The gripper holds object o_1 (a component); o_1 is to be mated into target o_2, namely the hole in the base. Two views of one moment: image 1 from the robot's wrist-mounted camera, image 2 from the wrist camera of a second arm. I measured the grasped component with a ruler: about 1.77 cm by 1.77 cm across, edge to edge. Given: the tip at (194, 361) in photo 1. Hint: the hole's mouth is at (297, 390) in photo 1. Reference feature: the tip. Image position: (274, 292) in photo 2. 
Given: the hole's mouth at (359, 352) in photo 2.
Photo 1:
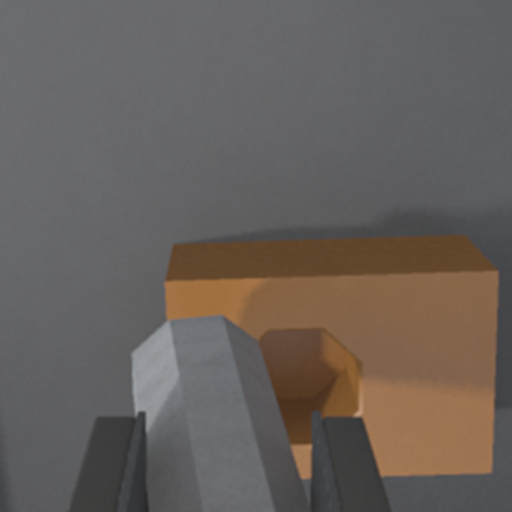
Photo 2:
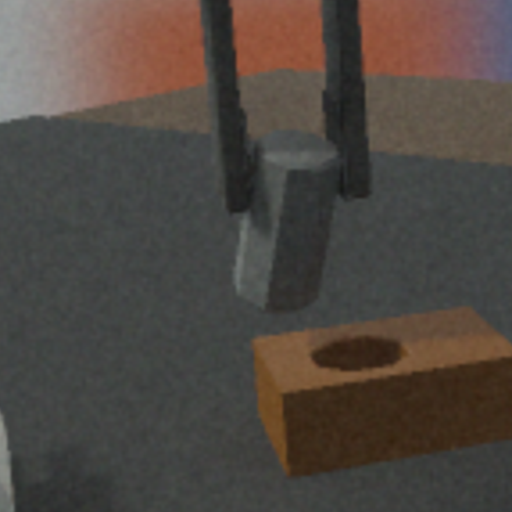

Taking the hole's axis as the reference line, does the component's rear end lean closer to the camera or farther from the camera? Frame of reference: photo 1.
farther
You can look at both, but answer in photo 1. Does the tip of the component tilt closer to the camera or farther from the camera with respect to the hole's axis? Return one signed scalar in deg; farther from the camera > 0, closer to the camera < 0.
-16.5
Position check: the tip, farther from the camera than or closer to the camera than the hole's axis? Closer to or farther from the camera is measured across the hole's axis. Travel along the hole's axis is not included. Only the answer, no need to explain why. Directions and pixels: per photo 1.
closer
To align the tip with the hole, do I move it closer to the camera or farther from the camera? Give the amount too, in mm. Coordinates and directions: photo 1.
farther, 12 mm
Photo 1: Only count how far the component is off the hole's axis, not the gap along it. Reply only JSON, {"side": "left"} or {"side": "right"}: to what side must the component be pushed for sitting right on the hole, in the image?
{"side": "right"}
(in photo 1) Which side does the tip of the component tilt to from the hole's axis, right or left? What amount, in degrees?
left, 9.4°
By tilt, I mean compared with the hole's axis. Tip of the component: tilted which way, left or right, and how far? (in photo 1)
9.4° to the left
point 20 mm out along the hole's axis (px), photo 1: (309, 462)
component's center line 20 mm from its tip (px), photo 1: (217, 474)
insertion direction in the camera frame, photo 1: [0.00, -0.20, 0.98]
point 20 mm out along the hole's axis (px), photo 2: (353, 263)
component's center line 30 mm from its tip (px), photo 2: (295, 170)
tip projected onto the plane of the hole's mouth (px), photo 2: (279, 346)
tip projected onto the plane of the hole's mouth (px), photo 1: (197, 325)
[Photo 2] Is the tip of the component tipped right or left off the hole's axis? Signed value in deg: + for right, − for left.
-12.7
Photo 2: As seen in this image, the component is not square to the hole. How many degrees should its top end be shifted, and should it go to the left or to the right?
12.7 degrees, to the left
